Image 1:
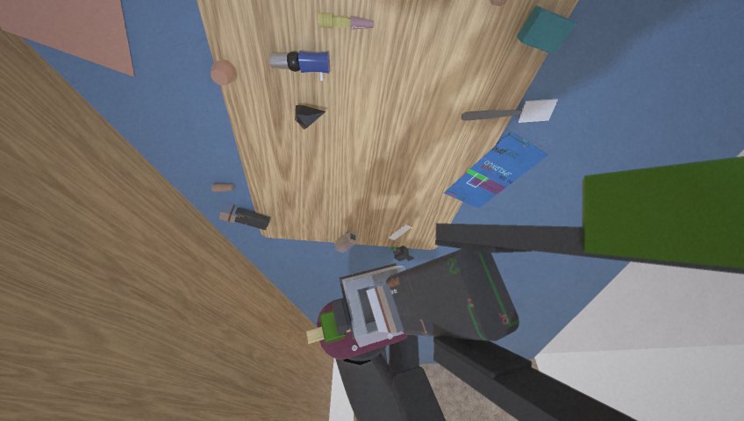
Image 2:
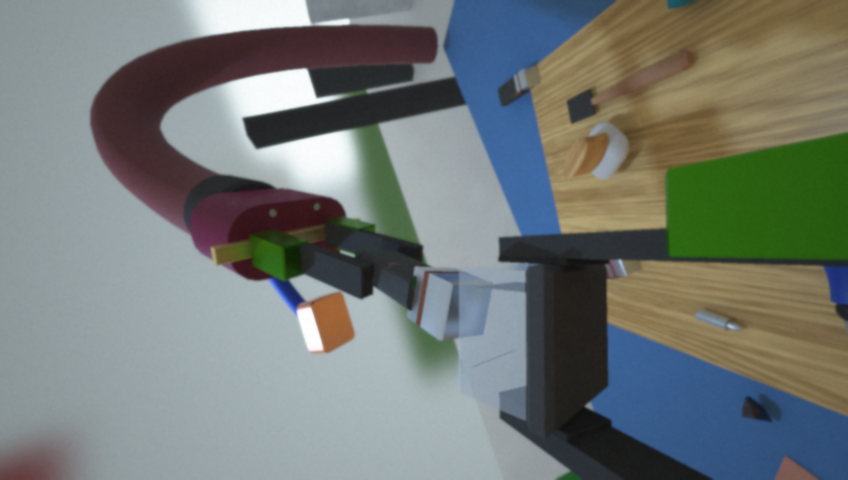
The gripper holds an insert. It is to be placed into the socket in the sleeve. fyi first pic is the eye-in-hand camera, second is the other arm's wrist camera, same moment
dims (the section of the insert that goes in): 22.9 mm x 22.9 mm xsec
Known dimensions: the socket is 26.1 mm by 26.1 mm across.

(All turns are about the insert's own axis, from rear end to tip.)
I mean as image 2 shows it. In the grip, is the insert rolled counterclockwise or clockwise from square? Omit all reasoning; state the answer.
clockwise

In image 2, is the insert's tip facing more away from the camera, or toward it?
toward

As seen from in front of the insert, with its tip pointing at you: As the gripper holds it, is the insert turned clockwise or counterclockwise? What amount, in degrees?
14° clockwise

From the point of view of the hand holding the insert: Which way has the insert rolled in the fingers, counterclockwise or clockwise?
counterclockwise
